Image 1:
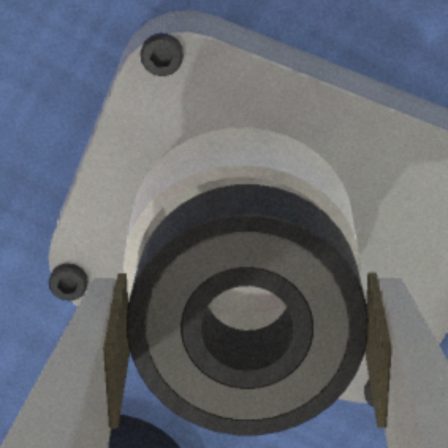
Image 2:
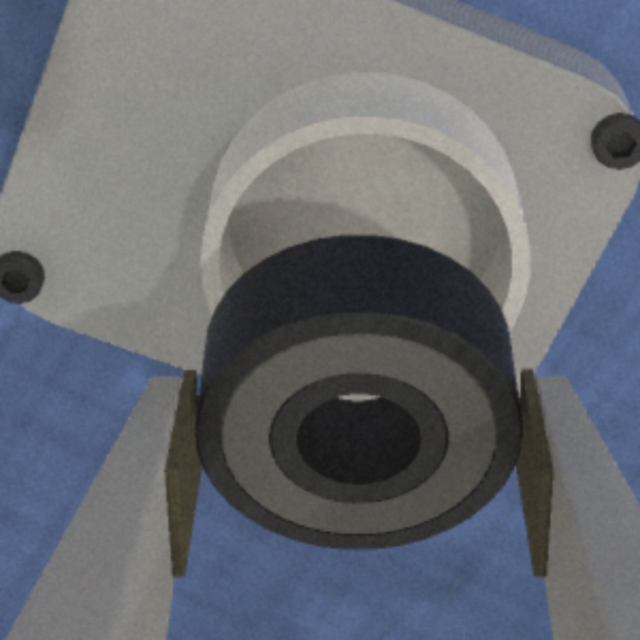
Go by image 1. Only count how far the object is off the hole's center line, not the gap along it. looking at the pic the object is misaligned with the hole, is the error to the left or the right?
to the right
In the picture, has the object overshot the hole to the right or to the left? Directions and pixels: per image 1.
It has overshot to the right.
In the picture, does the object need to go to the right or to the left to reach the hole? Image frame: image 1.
It needs to go to the left.
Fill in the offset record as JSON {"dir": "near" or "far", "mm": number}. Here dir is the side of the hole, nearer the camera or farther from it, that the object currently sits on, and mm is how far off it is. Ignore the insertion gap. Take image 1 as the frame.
{"dir": "near", "mm": 4.4}
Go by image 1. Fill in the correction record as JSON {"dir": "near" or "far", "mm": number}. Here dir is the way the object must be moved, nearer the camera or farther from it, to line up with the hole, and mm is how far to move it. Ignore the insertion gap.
{"dir": "far", "mm": 4.4}
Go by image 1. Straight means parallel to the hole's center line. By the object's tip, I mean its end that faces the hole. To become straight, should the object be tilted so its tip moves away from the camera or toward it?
It should be tilted so its tip moves toward the camera.
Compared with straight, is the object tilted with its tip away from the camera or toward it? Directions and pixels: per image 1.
It's tilted with its tip away from the camera.
